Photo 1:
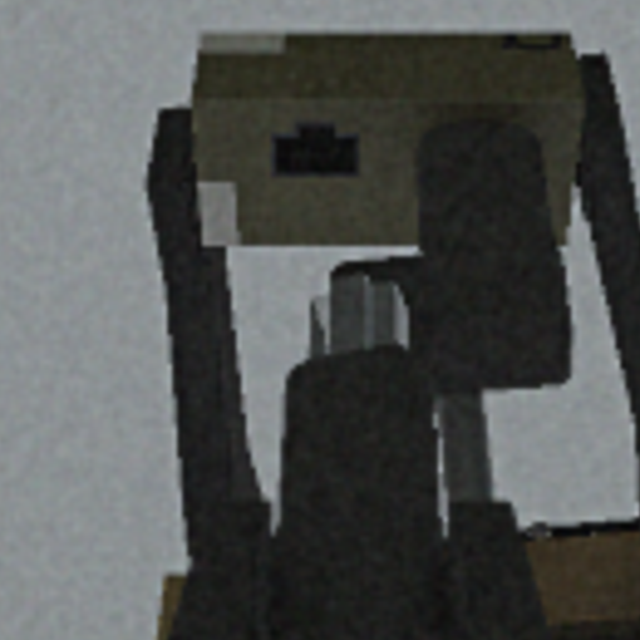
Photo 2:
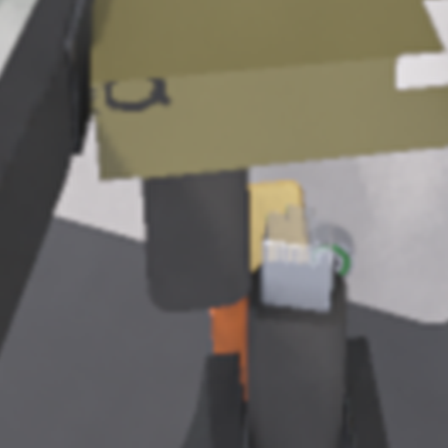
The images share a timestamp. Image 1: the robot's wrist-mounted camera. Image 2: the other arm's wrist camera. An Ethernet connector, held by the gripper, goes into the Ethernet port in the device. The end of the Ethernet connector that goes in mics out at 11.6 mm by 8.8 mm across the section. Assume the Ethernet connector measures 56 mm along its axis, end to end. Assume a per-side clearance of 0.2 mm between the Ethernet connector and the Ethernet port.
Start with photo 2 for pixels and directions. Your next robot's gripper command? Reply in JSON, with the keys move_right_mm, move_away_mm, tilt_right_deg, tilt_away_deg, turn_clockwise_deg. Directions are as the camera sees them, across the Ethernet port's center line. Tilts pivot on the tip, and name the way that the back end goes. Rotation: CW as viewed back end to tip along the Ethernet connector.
{"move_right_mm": 6.0, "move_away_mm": 3.2, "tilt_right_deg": 0, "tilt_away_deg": -2, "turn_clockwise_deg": 16}
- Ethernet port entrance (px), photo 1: x=315, y=156
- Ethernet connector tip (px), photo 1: x=359, y=305
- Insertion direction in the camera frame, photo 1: [0.02, -0.63, 0.78]
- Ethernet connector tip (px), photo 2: x=298, y=230
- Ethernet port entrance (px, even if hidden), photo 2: x=337, y=78
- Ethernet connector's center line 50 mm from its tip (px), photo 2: x=294, y=420
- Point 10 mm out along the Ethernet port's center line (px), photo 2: x=336, y=126
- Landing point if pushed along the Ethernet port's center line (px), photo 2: x=300, y=90
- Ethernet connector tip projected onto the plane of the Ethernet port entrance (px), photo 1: x=360, y=166
